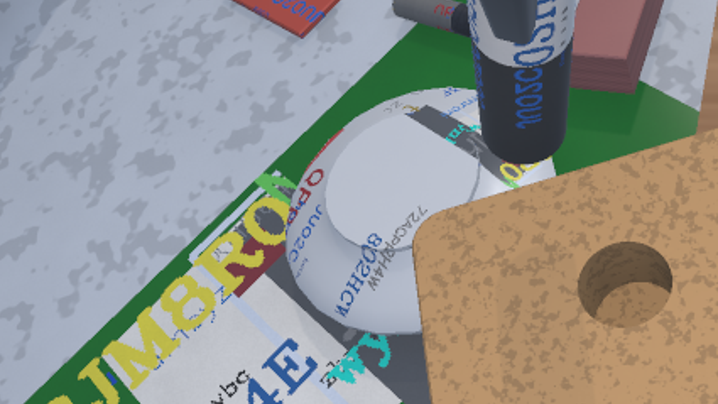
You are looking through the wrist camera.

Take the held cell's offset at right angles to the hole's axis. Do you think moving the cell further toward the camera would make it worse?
No

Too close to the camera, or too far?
Too far.

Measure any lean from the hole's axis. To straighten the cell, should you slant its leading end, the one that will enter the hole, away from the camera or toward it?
toward

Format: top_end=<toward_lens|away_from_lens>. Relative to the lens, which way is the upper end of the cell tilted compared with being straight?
top_end=toward_lens

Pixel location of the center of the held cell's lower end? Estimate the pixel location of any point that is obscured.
x=523, y=127

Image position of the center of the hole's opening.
x=624, y=283

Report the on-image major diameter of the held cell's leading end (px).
85 px

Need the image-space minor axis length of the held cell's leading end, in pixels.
74 px

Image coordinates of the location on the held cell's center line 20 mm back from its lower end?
x=522, y=59

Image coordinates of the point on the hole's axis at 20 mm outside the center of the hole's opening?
x=604, y=225

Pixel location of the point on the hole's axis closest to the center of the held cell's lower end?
x=605, y=229

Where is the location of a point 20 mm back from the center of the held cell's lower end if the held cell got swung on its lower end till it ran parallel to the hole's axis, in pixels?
x=489, y=48

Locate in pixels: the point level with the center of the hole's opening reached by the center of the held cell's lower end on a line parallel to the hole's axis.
x=548, y=187
